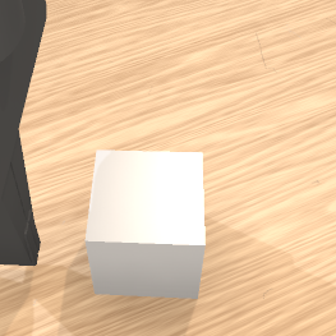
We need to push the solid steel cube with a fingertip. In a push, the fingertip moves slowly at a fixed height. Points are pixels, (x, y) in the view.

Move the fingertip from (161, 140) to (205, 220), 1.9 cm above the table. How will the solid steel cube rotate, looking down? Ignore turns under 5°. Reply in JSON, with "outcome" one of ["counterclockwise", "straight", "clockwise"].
{"outcome": "clockwise"}
